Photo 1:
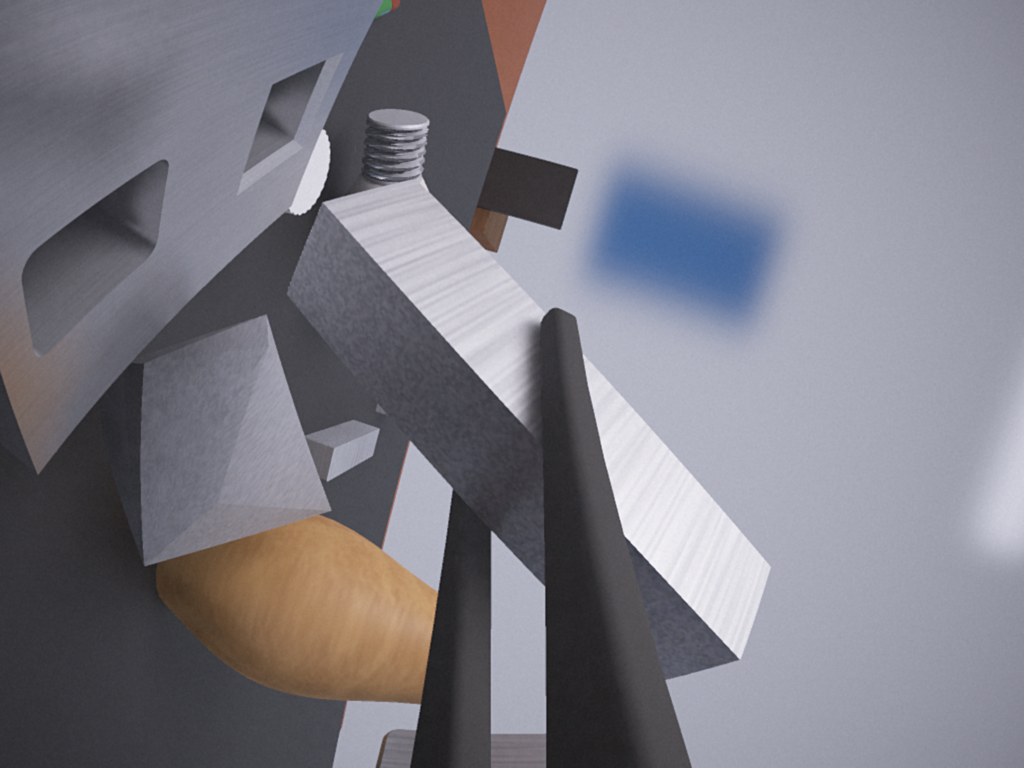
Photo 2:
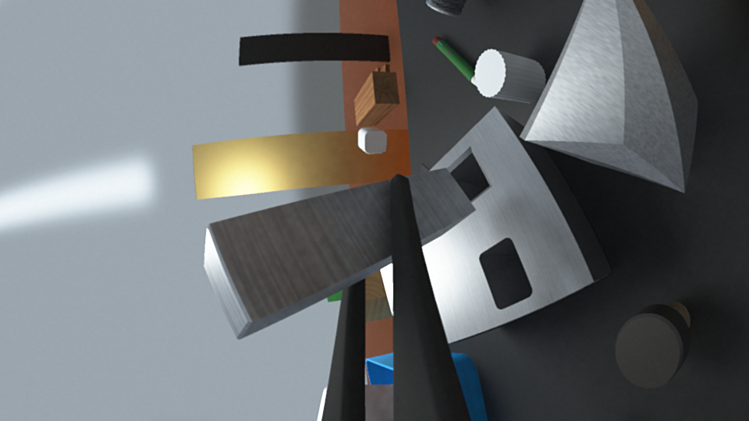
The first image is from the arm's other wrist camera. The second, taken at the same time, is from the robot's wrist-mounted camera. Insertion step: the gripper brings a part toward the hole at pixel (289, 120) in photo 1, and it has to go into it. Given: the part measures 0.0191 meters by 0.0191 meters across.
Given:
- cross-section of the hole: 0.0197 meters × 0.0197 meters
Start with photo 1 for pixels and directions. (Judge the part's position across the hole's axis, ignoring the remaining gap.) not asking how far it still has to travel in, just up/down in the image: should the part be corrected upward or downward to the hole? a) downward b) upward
b
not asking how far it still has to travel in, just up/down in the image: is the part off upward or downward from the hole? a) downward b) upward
a
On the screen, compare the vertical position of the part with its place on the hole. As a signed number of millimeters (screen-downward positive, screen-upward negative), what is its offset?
+10.8 mm
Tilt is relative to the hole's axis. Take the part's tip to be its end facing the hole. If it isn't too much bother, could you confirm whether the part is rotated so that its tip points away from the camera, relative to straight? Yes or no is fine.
Yes
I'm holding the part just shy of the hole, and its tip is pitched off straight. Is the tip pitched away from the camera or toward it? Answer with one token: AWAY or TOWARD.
AWAY
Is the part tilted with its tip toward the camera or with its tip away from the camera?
It's tilted 18° with its tip away from the camera.
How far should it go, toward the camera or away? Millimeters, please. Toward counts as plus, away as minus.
-13.0 mm
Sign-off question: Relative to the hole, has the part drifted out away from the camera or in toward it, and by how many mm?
In toward the camera, 13.0 mm
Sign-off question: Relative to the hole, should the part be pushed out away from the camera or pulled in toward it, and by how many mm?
Out away from the camera, 13.0 mm
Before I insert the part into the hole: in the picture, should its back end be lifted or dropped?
Lifted
